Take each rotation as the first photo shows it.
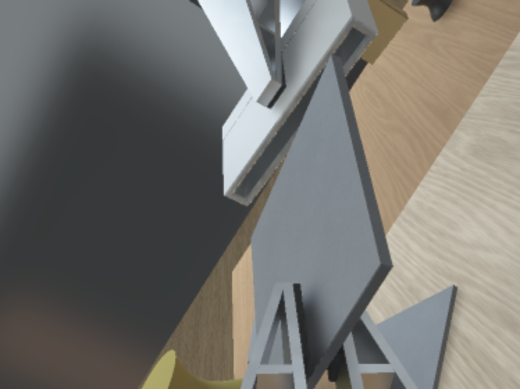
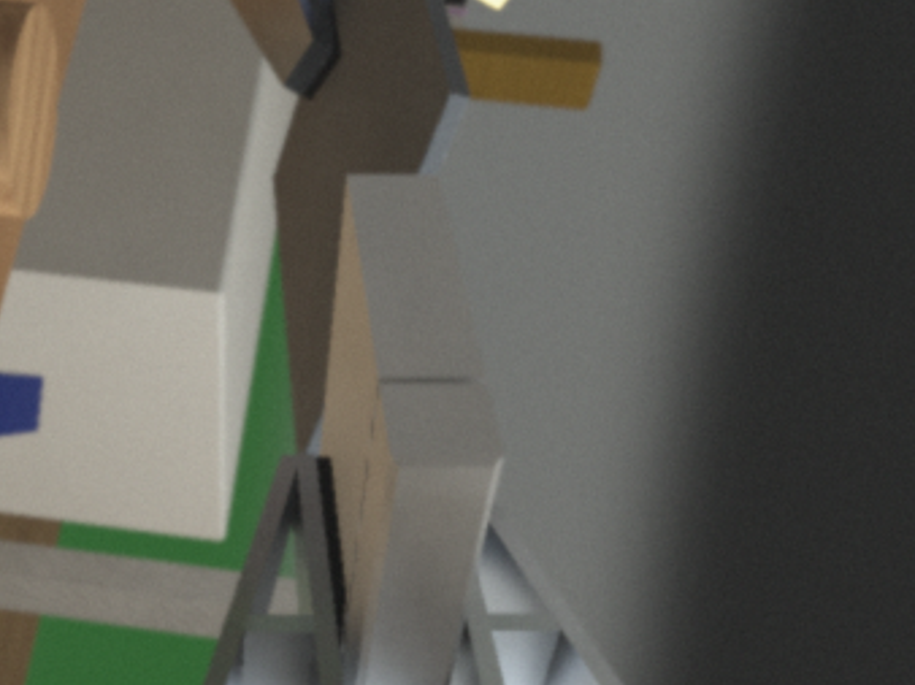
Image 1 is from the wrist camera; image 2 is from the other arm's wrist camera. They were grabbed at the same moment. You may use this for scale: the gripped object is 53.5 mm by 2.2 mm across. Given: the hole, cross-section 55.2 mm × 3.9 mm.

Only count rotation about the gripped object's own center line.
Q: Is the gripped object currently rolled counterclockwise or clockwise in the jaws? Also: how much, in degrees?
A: clockwise, 17 deg
